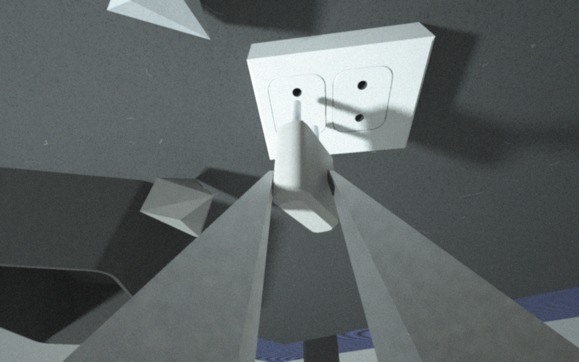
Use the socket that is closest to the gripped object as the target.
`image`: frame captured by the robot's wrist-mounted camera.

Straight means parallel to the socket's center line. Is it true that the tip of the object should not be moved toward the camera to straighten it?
Yes

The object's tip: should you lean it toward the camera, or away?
away

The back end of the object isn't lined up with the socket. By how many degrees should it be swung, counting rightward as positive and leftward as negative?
+2°

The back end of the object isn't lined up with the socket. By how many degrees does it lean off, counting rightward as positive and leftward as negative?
-2°

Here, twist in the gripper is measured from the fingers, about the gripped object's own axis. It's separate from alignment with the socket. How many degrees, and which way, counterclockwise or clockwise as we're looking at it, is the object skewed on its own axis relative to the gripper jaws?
32 degrees counterclockwise

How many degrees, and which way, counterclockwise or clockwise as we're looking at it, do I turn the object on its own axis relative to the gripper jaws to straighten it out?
32 degrees clockwise

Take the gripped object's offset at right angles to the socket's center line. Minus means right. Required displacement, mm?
3.6 mm

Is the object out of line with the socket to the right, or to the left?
right

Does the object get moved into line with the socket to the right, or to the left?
left

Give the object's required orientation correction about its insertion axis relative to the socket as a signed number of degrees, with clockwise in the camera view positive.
25°
